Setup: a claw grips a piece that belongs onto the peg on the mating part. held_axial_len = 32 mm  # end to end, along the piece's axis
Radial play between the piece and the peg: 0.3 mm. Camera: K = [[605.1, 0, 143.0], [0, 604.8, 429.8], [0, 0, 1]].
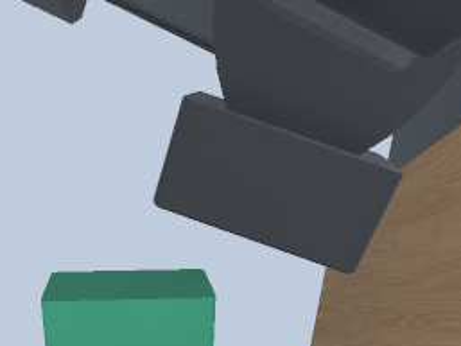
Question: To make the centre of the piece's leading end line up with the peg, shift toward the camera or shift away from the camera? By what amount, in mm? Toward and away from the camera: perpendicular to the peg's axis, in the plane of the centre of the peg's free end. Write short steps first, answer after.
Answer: Leading end at (254,223), peg at (128,283)
Gap along the axis ≈ 3.2 mm
Pushed straight on, it lands at (252,256)
Its miss has a component of 28.1 px away from the camera
Scale that way ≈ 2.63 px/mm
Offset = 28.1 / 2.63 = 10.7 mm
Answer: 10.7 mm toward
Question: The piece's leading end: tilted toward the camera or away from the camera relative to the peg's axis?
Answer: Away
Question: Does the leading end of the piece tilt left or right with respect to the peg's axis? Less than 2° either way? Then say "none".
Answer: Left
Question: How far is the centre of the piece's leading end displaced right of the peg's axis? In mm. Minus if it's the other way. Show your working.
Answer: Leading end at (254,223), peg at (128,283)
Gap along the axis ≈ 3.2 mm
Pushed straight on, it lands at (252,256)
Its miss has a component of 122.7 px right
Scale that way ≈ 10.49 px/mm
Offset = 122.7 / 10.49 = 11.7 mm
Answer: 11.7
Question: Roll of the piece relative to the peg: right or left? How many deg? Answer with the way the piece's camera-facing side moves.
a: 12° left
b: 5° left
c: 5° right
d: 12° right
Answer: a
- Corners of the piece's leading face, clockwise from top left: (173,180), (340,239), (355,277), (149,205)
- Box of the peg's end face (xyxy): [39, 268, 217, 301]
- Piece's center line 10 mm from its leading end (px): (296,116)
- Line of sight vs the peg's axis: 75°
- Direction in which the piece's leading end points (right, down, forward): [-0.28, 0.79, 0.54]
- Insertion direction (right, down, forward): [0.01, 0.87, 0.48]
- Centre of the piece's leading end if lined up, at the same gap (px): (127,246)
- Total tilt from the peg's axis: 18°
